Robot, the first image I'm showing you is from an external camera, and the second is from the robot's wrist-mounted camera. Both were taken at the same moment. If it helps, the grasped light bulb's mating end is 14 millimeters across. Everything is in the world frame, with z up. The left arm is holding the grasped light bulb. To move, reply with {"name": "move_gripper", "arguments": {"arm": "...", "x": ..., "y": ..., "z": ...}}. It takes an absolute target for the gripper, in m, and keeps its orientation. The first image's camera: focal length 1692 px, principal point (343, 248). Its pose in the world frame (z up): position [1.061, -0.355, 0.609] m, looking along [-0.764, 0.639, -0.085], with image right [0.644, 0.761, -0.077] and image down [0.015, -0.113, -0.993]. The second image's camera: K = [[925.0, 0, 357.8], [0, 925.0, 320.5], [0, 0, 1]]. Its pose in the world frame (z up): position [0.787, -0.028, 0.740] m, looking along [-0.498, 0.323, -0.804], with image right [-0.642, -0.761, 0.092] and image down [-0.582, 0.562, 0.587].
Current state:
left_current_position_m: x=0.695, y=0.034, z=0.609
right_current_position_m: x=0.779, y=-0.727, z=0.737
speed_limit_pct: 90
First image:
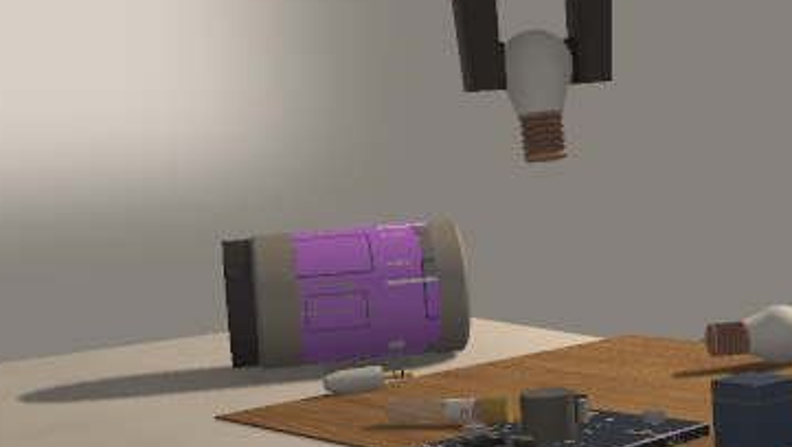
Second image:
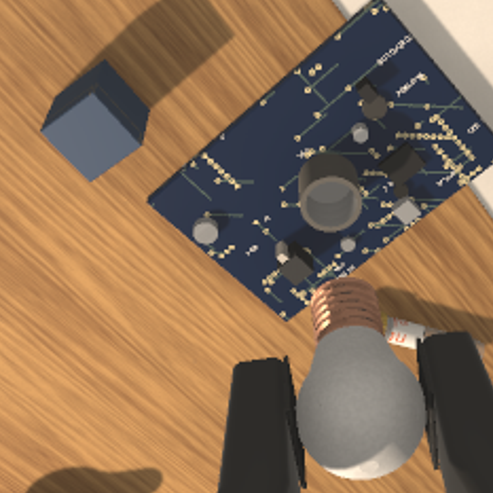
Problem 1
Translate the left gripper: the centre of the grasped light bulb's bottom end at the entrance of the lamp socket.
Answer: {"name": "move_gripper", "arguments": {"arm": "left", "x": 0.677, "y": 0.046, "z": 0.532}}
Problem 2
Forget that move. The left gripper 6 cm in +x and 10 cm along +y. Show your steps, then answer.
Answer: Now at x=0.695, y=0.034, z=0.609
Move by x=0.060, y=0.100, z=0.000
x: 0.695 + 0.060 = 0.755
y: 0.034 + 0.100 = 0.134
z: 0.609 + 0.000 = 0.609
Answer: {"name": "move_gripper", "arguments": {"arm": "left", "x": 0.755, "y": 0.134, "z": 0.609}}
